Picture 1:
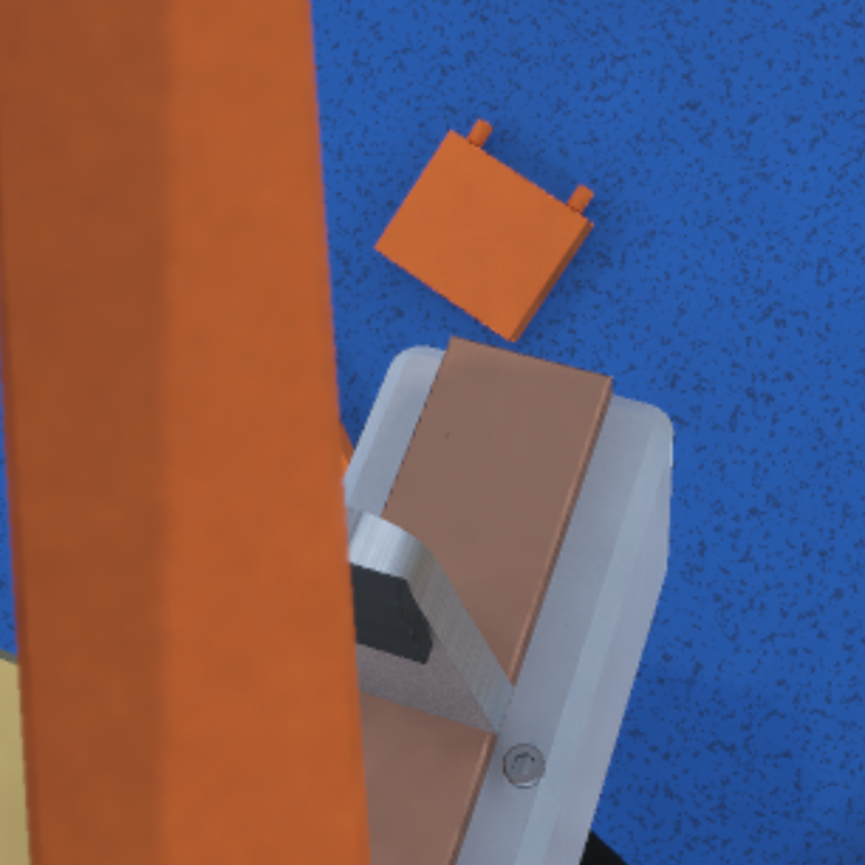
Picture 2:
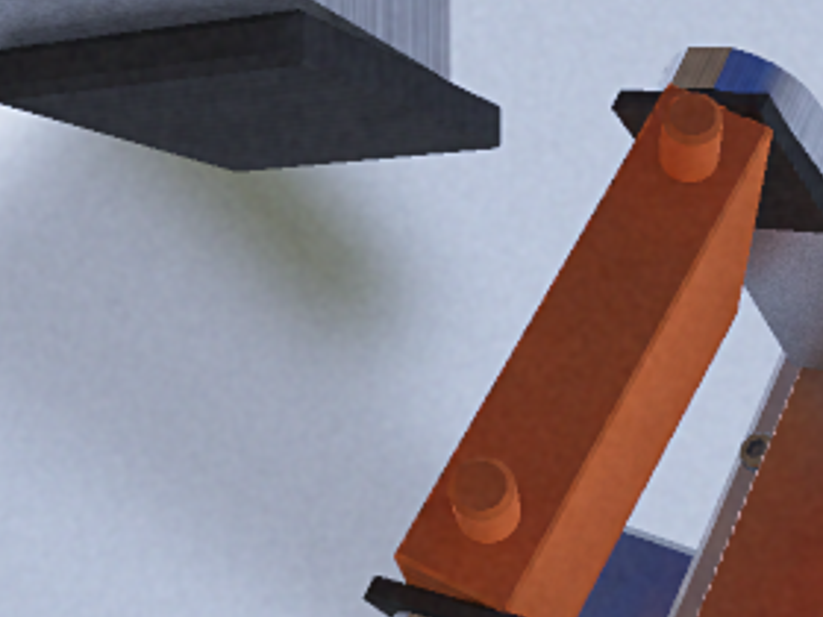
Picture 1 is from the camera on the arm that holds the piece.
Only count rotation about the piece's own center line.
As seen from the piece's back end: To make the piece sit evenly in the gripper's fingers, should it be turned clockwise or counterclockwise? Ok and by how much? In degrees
Clockwise, 4°
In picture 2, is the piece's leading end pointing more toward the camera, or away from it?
Toward
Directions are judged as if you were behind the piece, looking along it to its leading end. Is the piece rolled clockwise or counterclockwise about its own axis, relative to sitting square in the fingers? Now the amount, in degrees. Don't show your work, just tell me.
Counterclockwise, 4°
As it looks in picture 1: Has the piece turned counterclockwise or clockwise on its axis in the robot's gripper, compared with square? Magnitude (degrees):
Counterclockwise, 4°
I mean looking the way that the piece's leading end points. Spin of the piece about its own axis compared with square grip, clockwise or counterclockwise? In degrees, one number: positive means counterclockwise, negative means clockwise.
+4
